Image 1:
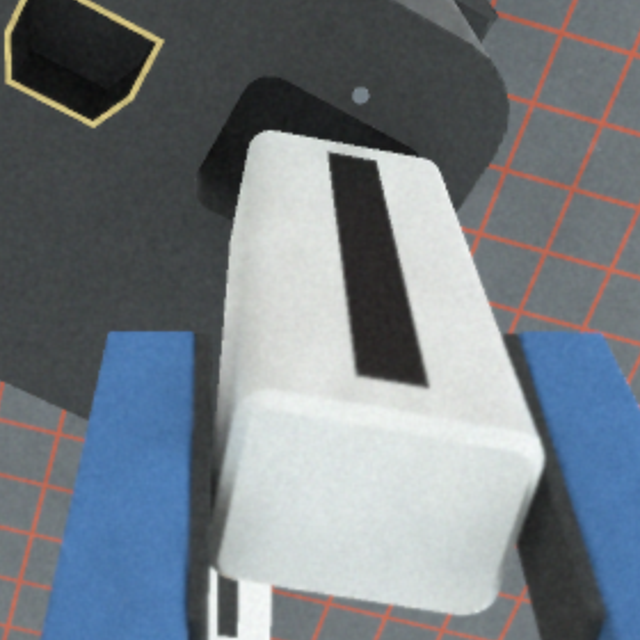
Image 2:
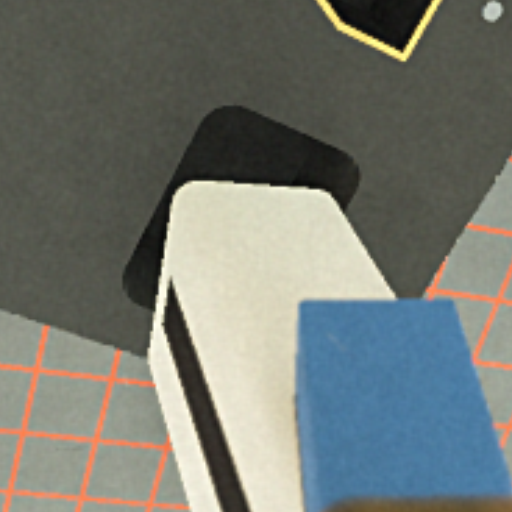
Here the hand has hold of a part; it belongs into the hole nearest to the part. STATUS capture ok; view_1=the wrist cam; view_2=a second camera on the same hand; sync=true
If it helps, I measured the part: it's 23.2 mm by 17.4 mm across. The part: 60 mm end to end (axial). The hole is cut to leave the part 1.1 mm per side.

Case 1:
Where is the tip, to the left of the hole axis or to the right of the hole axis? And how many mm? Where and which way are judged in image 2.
Left, 2.3 mm
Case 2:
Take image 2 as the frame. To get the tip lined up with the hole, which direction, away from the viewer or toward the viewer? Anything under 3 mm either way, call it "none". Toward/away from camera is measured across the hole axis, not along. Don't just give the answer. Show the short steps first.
Image 2: tip at [238, 281], hole at [240, 230]
Image 1: tip at [333, 208], hole at [308, 179]
Let g be the gap along the axis, d the offset away from image 2's camera, and s the offset to the right in image 2
s ≈ -2.3 mm
In image 2 it looks 4.8 mm out along the axis: 0.49 g + 0.87 d + 0.01 s = 4.8
In image 1 it looks 2.7 mm across the axis (right is positive): 0.97 d - 0.24 s = 2.7
Solving: g = 5.9 mm, d = 2.2 mm
=> none
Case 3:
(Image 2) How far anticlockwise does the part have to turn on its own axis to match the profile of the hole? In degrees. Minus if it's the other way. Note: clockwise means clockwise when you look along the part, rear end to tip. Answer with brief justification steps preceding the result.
Across its tip, its midline runs from [168, 277] to [306, 284]
Matched to the hole, that would run from [175, 257] to [299, 303]
So it's rolled about 18° anticlockwise
=> -18
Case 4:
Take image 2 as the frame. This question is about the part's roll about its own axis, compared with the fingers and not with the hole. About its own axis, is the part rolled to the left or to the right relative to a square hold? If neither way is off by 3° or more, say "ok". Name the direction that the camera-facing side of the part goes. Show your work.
Across its tip, its midline runs from [168, 277] to [306, 284]
Square in the fingers, that would run from [167, 288] to [308, 274]
So it's rolled about 10° to the right
=> Right
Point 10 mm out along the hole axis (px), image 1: [311, 210]
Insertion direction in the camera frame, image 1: [0.01, -0.42, 0.91]
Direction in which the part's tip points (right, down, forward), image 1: [0.01, -0.41, 0.91]
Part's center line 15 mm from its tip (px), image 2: [270, 354]
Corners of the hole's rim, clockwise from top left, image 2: [215, 93], [372, 164], [263, 350], [110, 295]
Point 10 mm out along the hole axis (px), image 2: [259, 273]
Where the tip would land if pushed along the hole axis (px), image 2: [227, 254]
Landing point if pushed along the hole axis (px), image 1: [331, 190]
